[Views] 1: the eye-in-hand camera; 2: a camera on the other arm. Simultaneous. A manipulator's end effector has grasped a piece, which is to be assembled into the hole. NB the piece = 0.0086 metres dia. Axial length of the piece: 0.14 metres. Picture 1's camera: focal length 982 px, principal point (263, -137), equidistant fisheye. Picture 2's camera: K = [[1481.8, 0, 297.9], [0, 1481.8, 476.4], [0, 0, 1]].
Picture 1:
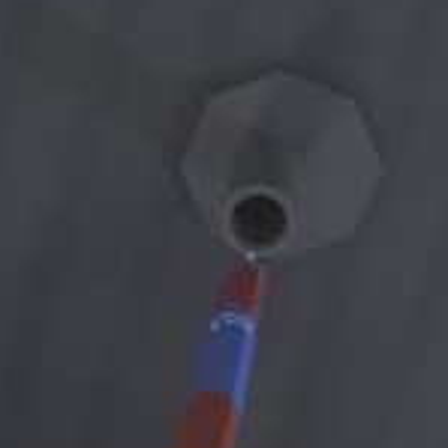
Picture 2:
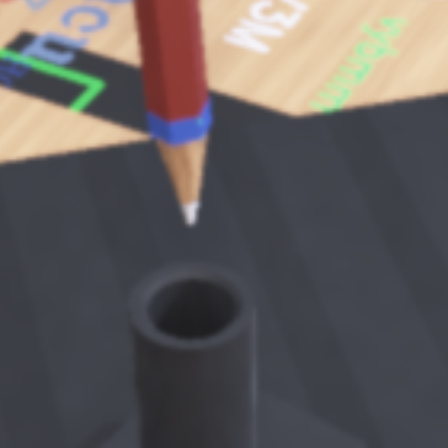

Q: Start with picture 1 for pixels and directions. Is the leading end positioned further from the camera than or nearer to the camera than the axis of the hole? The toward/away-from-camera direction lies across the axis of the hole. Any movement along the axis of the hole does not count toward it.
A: Further
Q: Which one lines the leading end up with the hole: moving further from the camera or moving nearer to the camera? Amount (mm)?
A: Nearer, 3 mm
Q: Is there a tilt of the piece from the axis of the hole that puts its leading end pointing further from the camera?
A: Yes
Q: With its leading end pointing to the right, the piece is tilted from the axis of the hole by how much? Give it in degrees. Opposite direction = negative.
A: 2
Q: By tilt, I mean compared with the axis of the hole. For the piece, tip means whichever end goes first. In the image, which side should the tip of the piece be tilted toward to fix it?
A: Left
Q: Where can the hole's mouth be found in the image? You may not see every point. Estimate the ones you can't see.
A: (258, 221)
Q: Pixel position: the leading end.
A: (251, 256)
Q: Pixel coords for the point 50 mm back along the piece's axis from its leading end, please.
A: (232, 330)
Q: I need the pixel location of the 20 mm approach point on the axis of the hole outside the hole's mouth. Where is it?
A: (255, 247)
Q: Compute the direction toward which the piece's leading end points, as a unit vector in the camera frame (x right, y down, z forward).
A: [0.05, 0.11, 0.99]
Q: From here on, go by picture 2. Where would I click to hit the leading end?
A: (190, 221)
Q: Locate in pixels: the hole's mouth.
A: (191, 304)
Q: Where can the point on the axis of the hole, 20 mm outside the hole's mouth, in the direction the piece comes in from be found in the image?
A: (187, 202)
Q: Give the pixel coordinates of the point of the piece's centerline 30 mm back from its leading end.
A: (170, 35)
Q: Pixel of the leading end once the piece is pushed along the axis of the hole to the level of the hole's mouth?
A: (195, 316)
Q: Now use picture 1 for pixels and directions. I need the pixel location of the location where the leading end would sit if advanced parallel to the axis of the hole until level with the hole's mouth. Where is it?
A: (254, 231)
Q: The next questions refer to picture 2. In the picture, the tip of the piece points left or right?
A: right
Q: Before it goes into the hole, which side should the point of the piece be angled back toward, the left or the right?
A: It should be angled back toward the left.
